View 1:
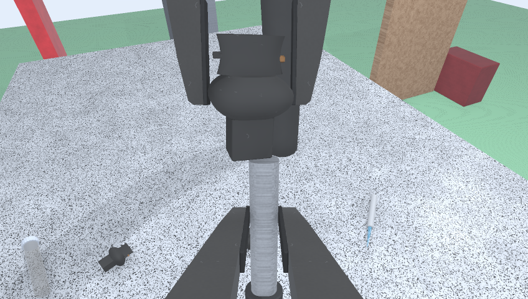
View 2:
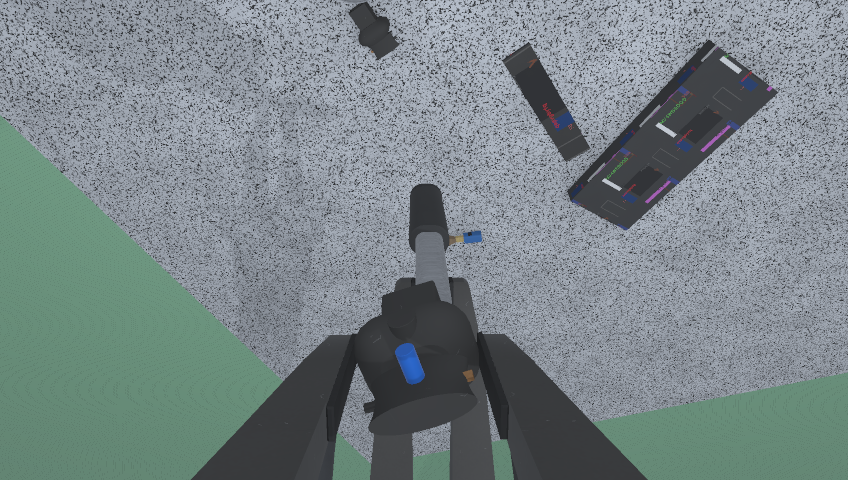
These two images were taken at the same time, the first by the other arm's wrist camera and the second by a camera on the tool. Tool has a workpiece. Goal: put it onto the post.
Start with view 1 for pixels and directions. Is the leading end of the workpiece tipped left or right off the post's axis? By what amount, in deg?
2° left

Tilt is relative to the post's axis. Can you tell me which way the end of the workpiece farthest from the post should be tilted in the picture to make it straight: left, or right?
Left

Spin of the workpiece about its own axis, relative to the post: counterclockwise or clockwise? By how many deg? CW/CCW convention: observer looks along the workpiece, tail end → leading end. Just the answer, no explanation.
17° counterclockwise

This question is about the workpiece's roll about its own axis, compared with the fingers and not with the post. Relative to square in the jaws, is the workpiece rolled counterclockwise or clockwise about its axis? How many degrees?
17° counterclockwise

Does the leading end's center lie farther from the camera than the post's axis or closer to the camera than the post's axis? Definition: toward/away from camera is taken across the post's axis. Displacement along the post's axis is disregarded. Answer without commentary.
farther

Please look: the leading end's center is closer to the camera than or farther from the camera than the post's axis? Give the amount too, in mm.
4.9 mm farther

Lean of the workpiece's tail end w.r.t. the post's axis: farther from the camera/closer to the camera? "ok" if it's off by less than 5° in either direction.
ok

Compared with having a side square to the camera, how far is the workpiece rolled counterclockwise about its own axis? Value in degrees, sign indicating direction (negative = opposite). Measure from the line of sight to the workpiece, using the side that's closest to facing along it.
15
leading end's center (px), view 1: x=248, y=153
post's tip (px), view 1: x=264, y=159
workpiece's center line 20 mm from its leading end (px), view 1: x=249, y=103
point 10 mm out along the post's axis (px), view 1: x=264, y=134
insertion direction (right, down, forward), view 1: [0.00, 0.94, 0.34]
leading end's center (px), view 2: x=413, y=305
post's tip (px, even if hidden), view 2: x=434, y=317
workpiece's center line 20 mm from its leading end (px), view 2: x=417, y=346
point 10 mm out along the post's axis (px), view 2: x=435, y=335
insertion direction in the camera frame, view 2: [-0.02, -0.36, 0.93]
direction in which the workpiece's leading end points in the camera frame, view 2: [-0.06, -0.40, 0.91]
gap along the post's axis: 0.7 mm
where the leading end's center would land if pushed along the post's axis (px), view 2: x=413, y=303
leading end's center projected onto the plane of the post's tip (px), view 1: x=248, y=155

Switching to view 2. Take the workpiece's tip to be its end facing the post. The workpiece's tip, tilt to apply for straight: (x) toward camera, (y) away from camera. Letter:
y

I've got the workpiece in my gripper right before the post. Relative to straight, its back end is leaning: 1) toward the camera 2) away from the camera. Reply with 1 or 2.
2
